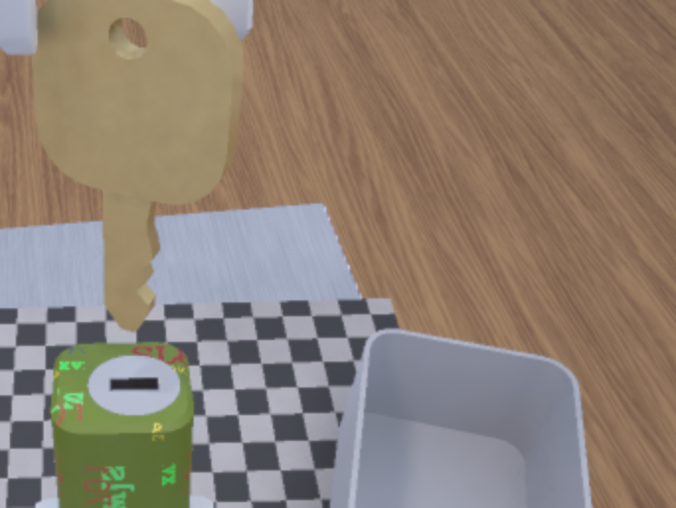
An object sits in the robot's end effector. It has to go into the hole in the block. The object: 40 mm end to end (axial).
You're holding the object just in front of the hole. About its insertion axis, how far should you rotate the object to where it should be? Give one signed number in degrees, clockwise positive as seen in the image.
-25°
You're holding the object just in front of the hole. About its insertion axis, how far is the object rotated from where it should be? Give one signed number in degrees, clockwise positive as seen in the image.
+25°
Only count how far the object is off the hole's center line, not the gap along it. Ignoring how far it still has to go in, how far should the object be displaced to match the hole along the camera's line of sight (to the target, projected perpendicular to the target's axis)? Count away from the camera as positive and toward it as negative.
+4 mm
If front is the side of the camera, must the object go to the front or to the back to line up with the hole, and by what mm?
To the back, 4 mm.
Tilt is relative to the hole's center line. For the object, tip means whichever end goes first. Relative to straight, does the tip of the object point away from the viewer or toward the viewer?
away
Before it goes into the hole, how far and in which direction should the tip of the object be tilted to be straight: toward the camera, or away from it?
2° toward the camera
